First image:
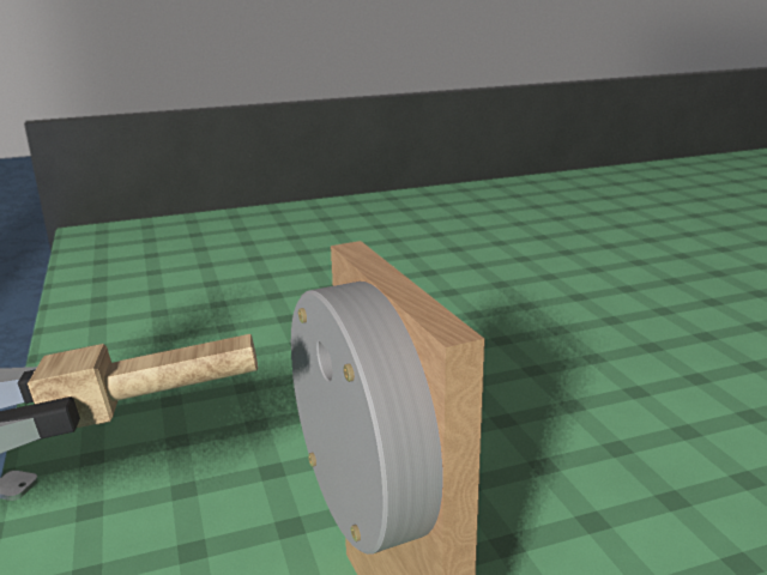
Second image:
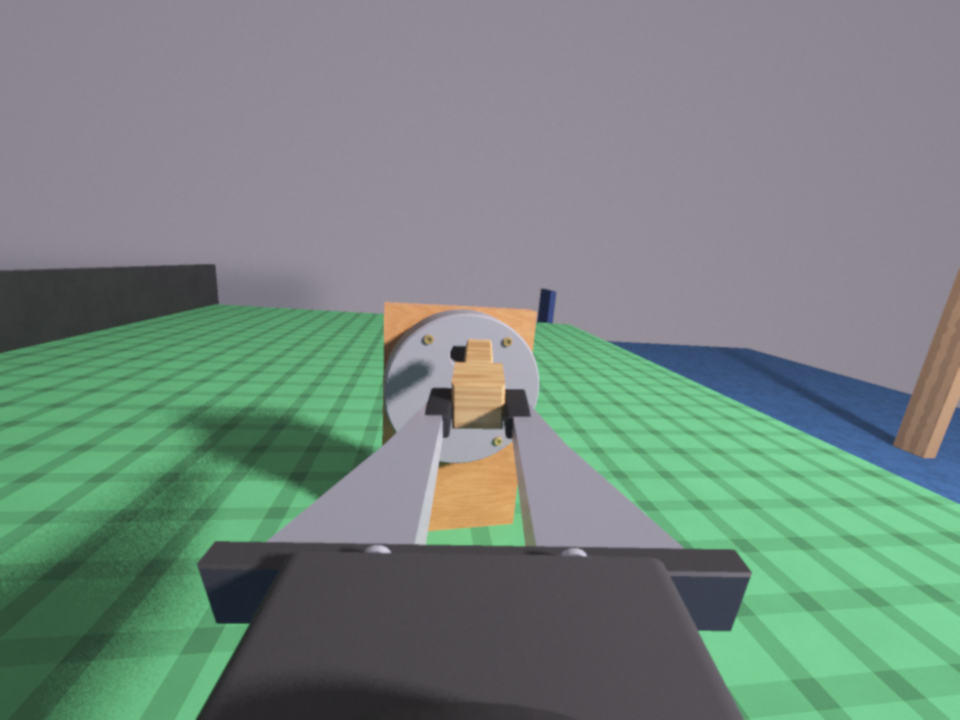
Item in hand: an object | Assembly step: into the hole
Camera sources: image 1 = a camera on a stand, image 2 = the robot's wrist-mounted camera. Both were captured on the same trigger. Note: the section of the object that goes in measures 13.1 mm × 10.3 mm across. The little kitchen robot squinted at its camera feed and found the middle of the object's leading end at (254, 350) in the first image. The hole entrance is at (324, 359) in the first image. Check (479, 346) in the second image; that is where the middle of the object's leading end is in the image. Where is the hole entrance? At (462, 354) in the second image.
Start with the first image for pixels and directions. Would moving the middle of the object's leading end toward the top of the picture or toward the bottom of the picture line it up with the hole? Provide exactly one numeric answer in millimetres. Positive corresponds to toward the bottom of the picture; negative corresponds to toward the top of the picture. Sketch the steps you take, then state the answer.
Tip at (254, 350), hole at (324, 359)
Gap along the axis ≈ 24.6 mm
Pushed straight in, it lands at (325, 335)
Its miss has a component of 23.3 px toward the top of the picture
Scale that way ≈ 2.95 px/mm
Offset = 23.3 / 2.95 = 7.9 mm
Final answer: 7.9

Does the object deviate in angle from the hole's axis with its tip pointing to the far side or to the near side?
Near side

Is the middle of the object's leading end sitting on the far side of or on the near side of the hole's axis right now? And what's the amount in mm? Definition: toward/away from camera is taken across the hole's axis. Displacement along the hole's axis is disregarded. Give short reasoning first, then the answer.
The first image: tip at (254, 350), hole at (324, 359)
The second image: tip at (479, 346), hole at (462, 354)
Let g be the gap along the axis, d the offset away from the first image's camera, and s the offset downward in the first image
s ≈ -7.9 mm
In the first image it looks 21.5 mm out along the axis: 0.96 g + 0.27 d = 21.5
In the second image it looks 9.1 mm across the axis (right is positive): -0.98 d - 0.18 s = 9.1
Solving: g = 24.6 mm, d = -7.8 mm
Final answer: 7.8 mm to the near side
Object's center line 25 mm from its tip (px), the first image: (176, 366)
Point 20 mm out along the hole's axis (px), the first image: (267, 372)
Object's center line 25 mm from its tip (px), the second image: (478, 364)
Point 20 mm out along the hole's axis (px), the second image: (469, 363)
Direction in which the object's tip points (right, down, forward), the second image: [0.00, -0.36, 0.93]
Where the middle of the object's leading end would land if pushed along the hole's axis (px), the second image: (469, 336)
